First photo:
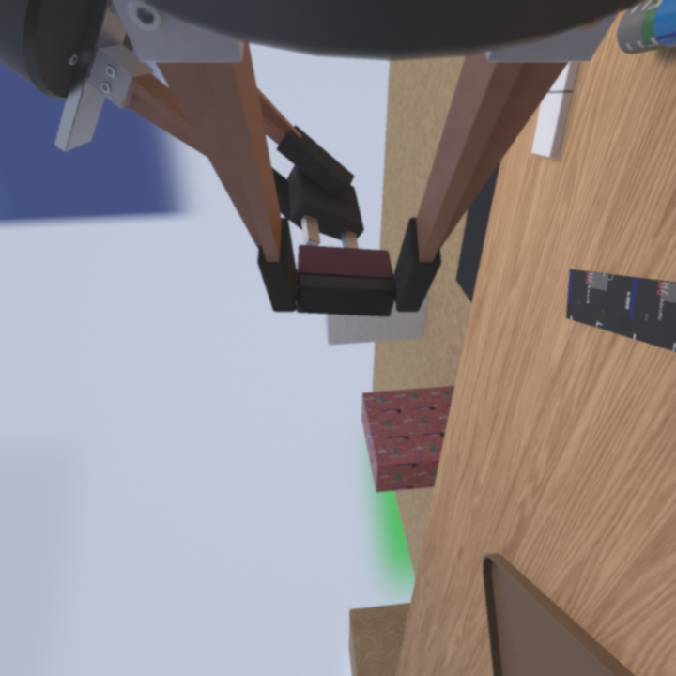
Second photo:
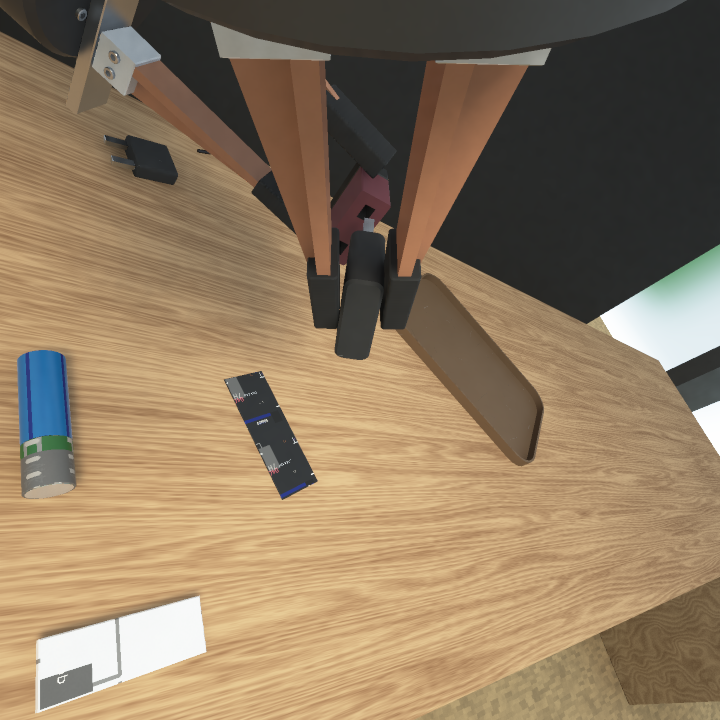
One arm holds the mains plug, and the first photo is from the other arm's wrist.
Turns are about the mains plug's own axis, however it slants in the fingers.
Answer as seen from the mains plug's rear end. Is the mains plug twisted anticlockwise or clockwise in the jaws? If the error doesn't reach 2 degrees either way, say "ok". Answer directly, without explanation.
Clockwise

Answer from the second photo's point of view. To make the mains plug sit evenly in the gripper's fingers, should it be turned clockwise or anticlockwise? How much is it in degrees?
6.7 degrees anticlockwise

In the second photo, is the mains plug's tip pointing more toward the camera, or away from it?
Away
